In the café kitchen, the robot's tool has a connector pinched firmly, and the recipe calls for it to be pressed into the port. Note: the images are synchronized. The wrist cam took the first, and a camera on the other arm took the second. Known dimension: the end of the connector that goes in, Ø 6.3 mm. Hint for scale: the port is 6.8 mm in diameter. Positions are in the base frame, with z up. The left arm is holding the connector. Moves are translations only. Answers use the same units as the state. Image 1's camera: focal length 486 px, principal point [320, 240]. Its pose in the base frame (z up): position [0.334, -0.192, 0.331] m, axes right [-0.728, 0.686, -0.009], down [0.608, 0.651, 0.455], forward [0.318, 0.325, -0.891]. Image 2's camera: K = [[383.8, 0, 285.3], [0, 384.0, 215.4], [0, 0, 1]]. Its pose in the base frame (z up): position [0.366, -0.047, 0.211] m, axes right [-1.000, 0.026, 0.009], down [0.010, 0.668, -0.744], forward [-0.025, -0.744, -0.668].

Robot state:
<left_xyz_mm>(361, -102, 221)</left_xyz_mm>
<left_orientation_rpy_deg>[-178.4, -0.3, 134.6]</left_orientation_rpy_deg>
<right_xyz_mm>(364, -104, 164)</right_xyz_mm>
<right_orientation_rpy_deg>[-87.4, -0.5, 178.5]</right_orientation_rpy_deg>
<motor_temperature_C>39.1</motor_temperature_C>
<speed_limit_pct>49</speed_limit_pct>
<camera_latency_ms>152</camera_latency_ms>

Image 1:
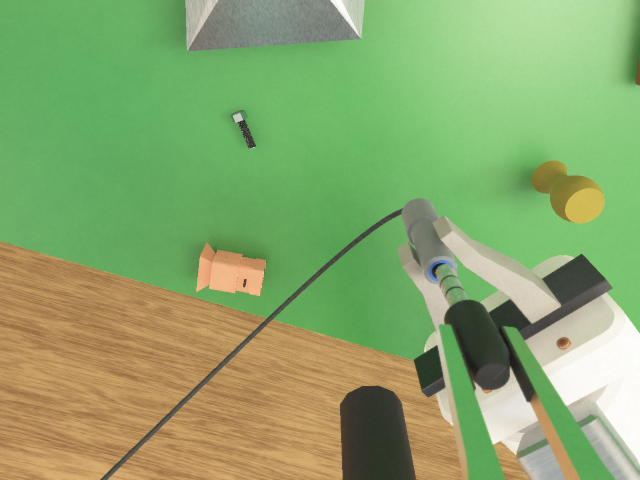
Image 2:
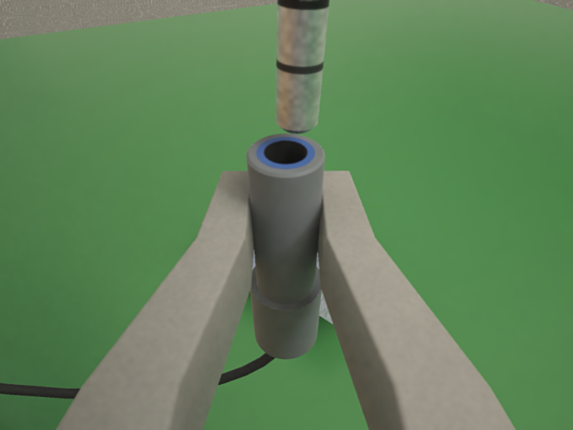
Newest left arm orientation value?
[-178.4, -0.3, 134.6]
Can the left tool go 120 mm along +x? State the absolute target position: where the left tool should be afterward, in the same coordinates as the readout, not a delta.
(481, -102, 221)
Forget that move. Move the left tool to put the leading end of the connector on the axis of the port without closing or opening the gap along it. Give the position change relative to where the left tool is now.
(2, 1, 0)
